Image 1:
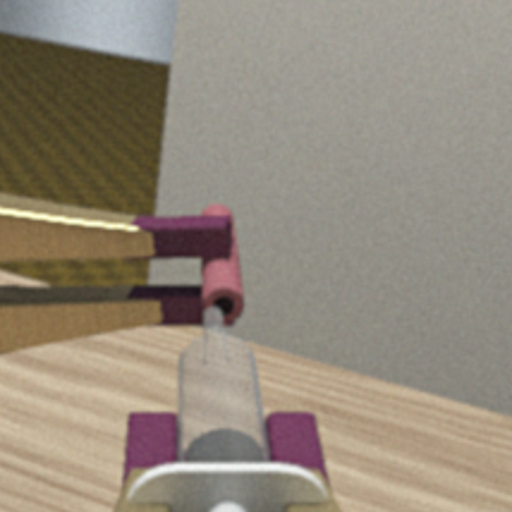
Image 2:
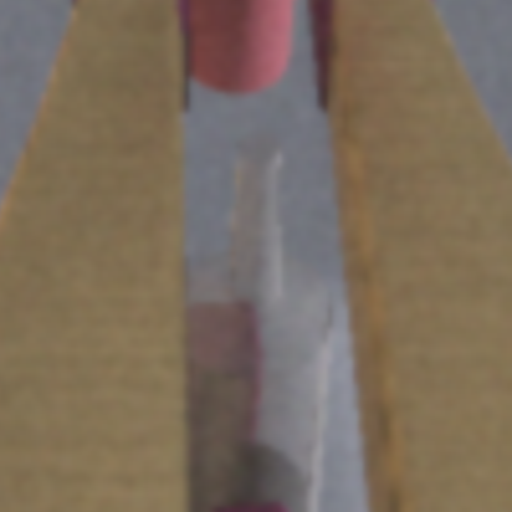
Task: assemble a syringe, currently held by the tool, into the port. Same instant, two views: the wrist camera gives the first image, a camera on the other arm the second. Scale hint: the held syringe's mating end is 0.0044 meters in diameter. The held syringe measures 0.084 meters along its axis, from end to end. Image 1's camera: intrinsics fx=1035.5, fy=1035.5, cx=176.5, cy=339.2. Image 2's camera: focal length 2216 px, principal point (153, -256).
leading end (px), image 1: (212, 314)
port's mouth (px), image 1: (223, 306)
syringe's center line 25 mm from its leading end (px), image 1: (217, 373)
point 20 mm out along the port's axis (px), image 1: (227, 351)
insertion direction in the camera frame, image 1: [0.00, -0.46, 0.89]
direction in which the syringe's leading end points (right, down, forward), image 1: [0.00, -0.44, 0.90]
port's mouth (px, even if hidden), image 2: (233, 55)
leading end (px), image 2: (259, 147)
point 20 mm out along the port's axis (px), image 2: (223, 208)
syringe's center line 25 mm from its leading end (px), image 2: (252, 323)
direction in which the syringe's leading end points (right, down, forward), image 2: [-0.01, -0.76, -0.66]
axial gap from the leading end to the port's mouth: 8.7 mm
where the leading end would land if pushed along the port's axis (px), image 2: (264, 78)
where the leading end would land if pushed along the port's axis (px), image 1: (211, 296)
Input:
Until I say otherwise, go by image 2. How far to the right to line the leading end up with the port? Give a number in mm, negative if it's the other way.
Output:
-2.7
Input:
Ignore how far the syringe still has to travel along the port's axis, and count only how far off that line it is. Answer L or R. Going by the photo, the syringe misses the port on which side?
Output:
R
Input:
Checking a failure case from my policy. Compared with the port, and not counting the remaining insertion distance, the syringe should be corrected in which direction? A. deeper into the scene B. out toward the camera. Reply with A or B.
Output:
A
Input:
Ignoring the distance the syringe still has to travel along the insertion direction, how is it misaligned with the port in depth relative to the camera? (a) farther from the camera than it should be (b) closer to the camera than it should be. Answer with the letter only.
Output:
b
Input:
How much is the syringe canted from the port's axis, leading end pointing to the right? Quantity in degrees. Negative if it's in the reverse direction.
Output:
-1
